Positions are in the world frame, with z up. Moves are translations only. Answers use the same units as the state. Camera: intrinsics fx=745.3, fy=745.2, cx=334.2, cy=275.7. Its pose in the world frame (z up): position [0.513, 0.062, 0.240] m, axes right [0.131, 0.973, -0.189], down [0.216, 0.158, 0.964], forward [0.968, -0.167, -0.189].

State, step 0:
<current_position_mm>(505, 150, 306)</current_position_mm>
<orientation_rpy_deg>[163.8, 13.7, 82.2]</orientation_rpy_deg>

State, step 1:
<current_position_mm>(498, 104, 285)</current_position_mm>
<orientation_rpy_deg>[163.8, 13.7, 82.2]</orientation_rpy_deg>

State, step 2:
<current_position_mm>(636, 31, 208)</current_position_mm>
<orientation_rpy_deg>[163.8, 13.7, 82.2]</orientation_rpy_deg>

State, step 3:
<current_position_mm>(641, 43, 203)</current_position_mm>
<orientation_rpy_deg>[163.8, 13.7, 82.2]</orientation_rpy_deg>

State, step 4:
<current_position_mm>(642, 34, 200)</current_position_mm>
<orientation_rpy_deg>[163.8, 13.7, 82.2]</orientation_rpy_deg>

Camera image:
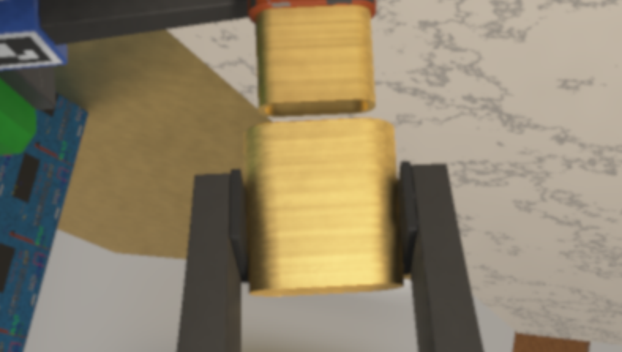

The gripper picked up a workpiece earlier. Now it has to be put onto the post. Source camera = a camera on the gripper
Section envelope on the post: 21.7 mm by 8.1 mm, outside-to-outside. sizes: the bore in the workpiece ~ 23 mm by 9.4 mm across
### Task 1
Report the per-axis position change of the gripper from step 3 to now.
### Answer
(1, -9, -3)
